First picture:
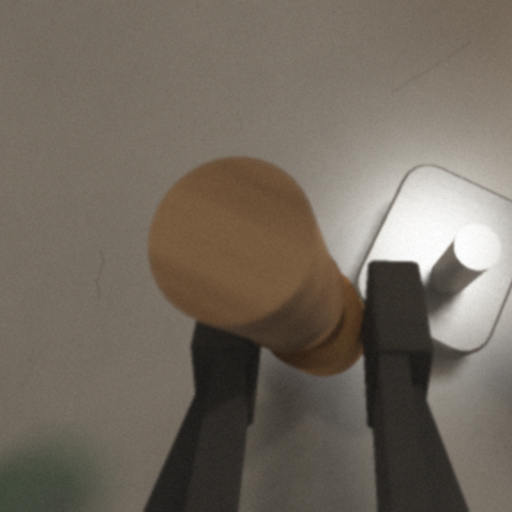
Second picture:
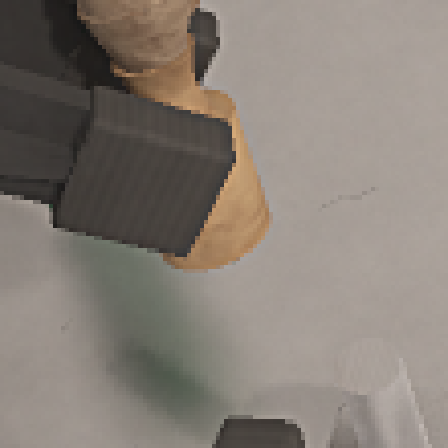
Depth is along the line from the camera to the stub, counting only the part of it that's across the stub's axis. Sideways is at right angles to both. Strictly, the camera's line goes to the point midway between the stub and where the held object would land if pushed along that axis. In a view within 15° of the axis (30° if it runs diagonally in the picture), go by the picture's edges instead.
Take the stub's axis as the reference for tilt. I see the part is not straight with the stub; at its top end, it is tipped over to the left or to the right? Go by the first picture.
It is tipped to the left.

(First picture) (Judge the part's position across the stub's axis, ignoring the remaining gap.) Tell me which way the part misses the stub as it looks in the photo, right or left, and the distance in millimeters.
Left, 31 millimeters

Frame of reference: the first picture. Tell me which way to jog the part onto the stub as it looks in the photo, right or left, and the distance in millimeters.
Right, 31 millimeters

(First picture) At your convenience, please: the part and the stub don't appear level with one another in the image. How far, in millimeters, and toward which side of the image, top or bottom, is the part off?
Toward the bottom, 16 mm

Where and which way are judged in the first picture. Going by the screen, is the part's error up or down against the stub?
The error is down on the screen.
